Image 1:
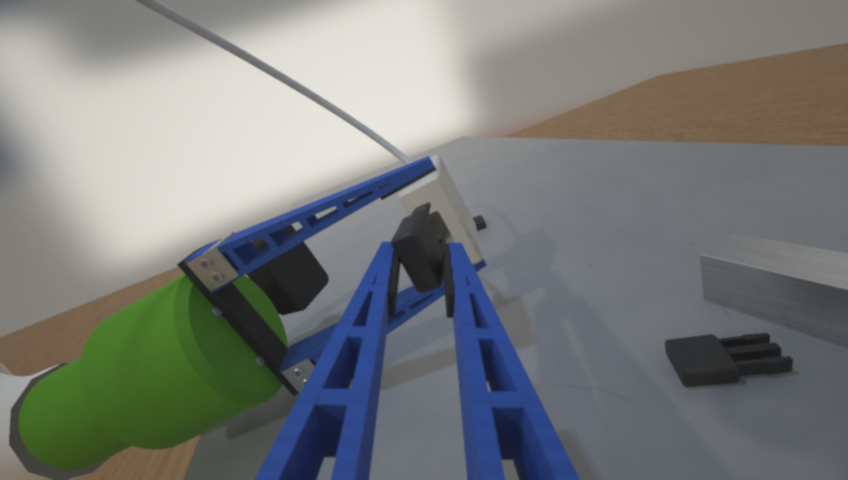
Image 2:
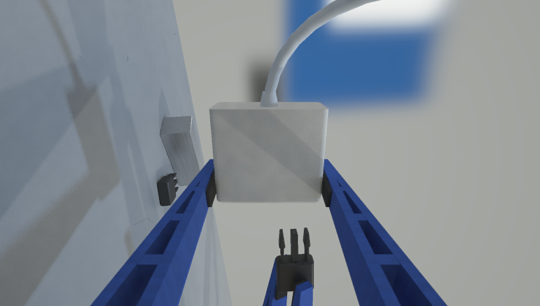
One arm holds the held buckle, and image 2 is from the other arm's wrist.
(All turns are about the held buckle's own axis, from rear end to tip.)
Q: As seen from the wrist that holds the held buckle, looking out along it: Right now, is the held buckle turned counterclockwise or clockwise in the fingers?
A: counterclockwise

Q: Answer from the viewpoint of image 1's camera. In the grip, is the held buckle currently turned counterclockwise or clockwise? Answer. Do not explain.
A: counterclockwise

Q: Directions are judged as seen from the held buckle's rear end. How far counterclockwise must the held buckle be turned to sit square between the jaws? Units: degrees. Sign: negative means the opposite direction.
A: -27

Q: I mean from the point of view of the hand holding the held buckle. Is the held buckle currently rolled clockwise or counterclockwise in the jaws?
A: counterclockwise
